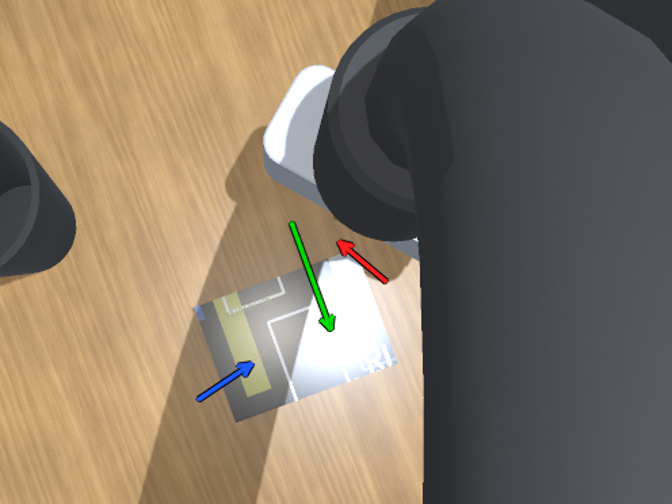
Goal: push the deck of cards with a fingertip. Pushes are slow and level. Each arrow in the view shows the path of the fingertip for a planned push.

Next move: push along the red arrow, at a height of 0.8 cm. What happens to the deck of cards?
It slides, and turns counterclockwise by about 15° (seen from above).
